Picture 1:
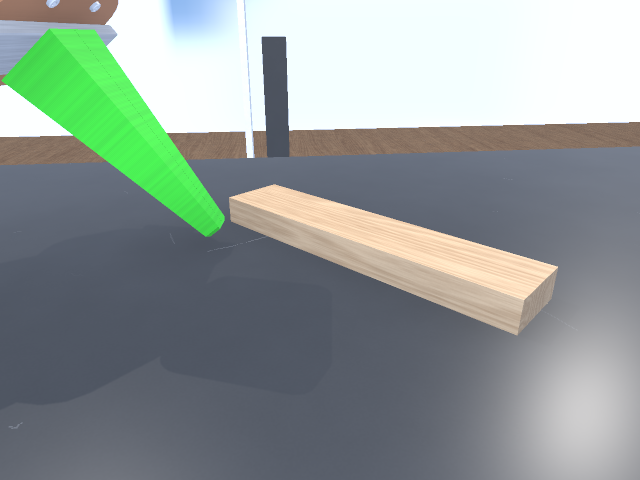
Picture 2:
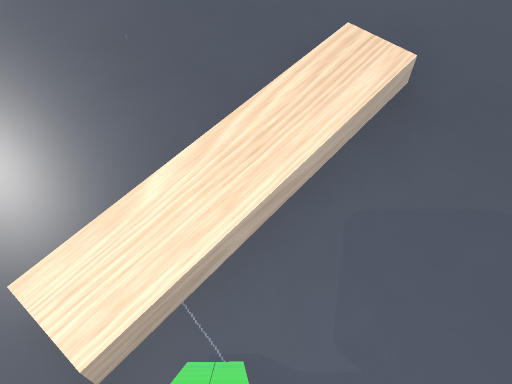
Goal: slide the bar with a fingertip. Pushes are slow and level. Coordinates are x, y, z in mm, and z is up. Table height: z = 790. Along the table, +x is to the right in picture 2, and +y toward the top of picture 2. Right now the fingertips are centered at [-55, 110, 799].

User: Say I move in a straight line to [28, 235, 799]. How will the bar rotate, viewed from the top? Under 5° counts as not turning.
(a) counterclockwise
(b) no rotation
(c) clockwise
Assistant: b

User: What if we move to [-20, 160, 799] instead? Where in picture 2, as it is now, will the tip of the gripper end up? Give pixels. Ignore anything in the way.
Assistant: [335, 206]
